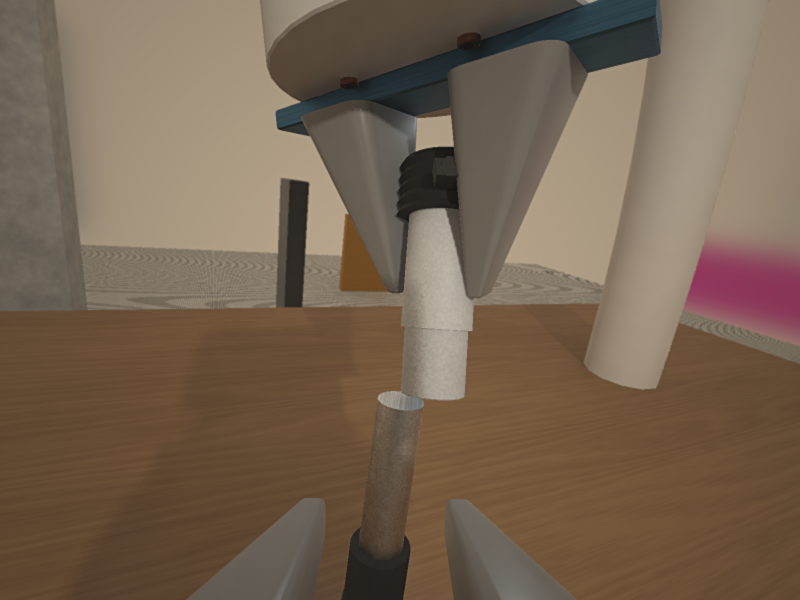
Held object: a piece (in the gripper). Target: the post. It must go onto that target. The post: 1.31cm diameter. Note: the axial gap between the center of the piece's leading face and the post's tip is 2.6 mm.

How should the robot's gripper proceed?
Swing the piece's tail end 4.8 degrees right and 10.7 degrees closer to the camera, pivoting on its leading end. Move the piece 8.4 mm left and 1.8 mm closer to the camera. Then slide it straight on.
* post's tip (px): (400, 400)
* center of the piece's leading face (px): (432, 394)
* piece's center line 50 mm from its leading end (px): (443, 218)
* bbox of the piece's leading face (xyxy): [401, 388, 464, 400]
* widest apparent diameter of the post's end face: 47 px
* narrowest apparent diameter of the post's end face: 18 px
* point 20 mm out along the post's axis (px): (410, 330)
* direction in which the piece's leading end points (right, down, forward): [-0.07, 1.00, -0.05]
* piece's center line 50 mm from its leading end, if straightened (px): (460, 213)
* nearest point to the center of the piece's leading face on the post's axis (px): (402, 391)
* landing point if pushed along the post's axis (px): (431, 402)
